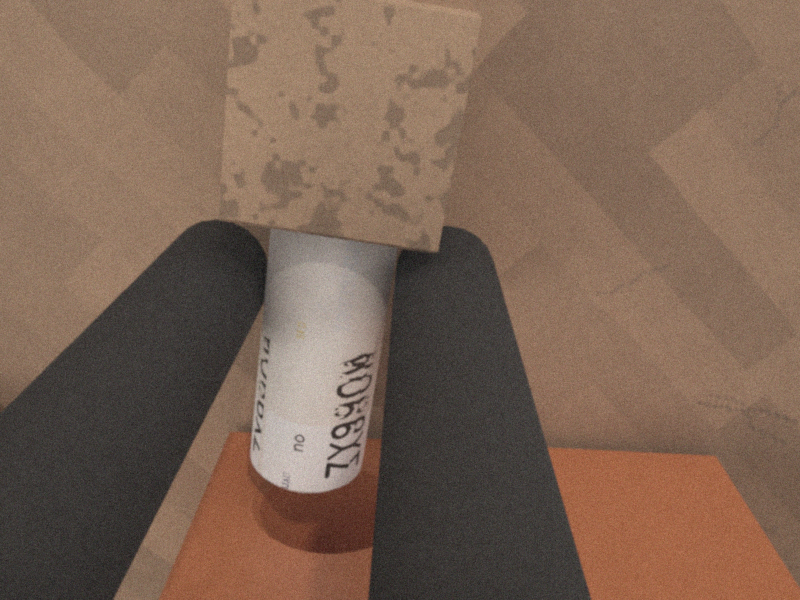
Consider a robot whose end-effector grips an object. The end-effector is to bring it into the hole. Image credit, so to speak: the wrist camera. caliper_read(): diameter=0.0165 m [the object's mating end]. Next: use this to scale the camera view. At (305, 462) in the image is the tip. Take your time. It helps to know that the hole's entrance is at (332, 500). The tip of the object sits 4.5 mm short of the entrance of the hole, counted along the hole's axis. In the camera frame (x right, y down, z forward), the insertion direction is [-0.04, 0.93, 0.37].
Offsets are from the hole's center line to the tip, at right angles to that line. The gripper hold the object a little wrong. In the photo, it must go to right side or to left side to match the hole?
Right side
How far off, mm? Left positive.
4 mm
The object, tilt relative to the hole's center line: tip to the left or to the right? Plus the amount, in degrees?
Left, 6 deg
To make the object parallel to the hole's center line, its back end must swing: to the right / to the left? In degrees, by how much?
Left, 6 deg
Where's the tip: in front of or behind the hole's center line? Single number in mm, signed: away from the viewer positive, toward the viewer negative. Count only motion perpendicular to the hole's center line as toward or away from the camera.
3
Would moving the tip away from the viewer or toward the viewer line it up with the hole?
Toward
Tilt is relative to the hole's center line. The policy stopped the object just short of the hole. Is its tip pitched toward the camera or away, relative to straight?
Its tip is pitched away from the camera.
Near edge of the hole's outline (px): (333, 548)
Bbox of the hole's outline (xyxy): [259, 460, 403, 548]
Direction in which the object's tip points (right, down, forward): [-0.15, 0.89, 0.42]
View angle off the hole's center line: 54 deg
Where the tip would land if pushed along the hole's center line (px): (305, 487)
